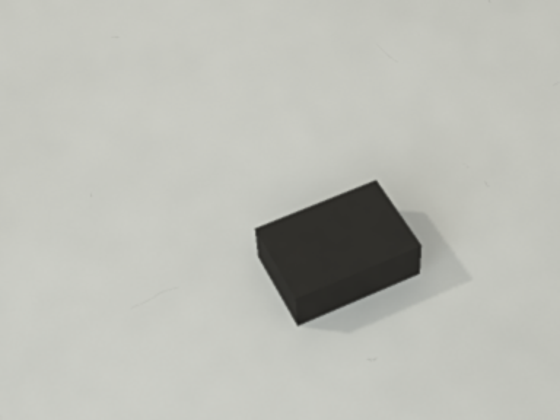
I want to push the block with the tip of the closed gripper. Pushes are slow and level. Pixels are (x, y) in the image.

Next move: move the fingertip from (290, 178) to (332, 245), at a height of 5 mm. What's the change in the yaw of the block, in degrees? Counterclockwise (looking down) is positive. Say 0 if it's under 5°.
0
